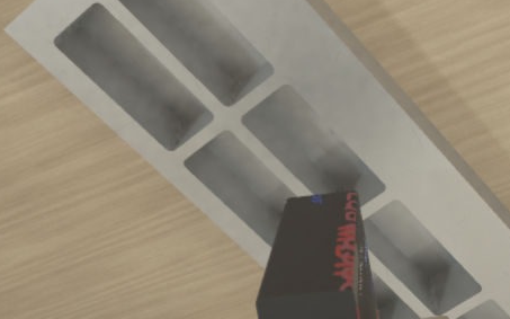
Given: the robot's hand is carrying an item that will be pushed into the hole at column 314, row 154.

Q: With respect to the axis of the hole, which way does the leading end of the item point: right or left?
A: right

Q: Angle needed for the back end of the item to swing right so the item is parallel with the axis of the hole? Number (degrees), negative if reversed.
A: 4

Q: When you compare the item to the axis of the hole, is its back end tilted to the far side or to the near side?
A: near side

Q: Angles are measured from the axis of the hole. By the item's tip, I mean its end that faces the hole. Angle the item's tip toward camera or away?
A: toward

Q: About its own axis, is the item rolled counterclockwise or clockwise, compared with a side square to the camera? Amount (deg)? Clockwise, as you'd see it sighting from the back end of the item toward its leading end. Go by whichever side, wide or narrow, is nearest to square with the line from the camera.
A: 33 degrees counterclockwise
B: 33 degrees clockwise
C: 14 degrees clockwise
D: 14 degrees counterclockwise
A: D

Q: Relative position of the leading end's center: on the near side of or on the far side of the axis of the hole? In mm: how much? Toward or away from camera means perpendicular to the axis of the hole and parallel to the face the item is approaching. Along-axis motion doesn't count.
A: far side, 8.5 mm

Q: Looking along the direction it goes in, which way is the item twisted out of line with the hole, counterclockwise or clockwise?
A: It's twisted 30° clockwise out of line.

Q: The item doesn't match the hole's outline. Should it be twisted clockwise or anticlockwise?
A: anticlockwise
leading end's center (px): (336, 282)
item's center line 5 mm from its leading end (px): (334, 304)
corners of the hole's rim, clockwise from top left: (237, 119), (287, 81), (388, 188), (340, 221)
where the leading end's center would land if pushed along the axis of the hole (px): (335, 186)
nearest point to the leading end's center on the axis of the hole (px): (310, 244)
